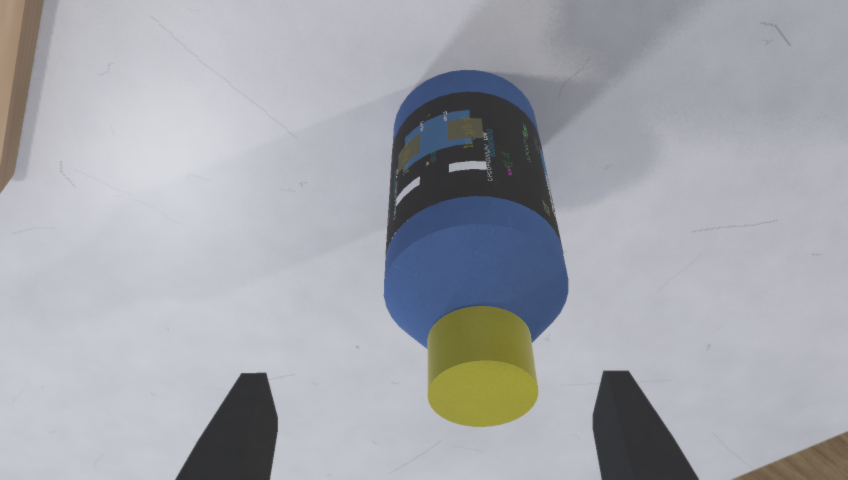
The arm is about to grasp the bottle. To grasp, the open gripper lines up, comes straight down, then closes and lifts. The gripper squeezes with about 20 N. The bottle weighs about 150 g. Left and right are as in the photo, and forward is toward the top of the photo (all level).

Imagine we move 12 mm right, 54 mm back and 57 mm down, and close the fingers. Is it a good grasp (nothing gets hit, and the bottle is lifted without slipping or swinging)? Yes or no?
Yes

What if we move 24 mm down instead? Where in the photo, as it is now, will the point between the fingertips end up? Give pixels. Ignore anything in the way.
[433, 293]

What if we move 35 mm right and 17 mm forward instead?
[665, 328]

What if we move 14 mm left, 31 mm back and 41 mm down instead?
[375, 332]

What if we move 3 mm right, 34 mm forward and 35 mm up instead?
[467, 478]

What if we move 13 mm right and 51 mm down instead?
[489, 203]
